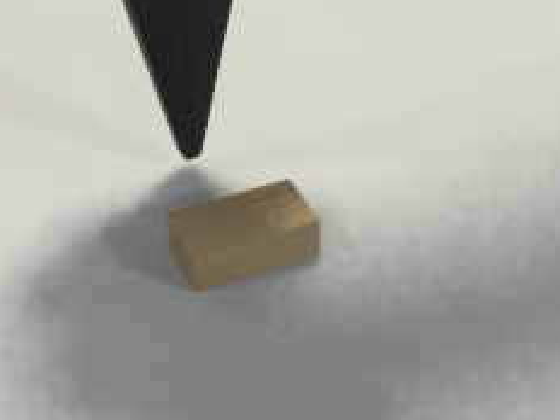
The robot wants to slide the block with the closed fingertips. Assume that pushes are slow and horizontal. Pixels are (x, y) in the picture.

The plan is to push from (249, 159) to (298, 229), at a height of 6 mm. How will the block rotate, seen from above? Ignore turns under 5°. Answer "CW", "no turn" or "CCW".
CW
